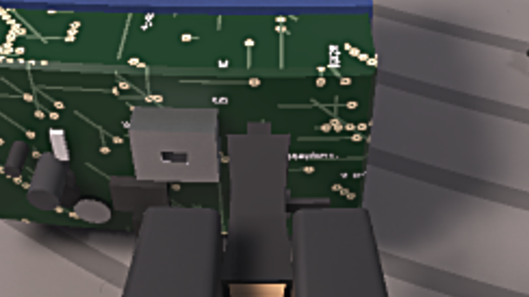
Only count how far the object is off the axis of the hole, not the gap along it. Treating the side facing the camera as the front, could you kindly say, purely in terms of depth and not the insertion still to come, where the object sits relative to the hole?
In front of it
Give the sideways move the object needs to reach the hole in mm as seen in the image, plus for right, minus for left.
-12.7 mm
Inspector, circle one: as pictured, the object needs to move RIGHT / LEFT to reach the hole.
Left
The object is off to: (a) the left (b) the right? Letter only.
b
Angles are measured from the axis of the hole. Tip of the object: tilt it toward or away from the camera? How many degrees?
Away, 4°
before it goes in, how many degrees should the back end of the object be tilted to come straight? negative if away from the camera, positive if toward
+4°
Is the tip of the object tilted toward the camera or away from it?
toward
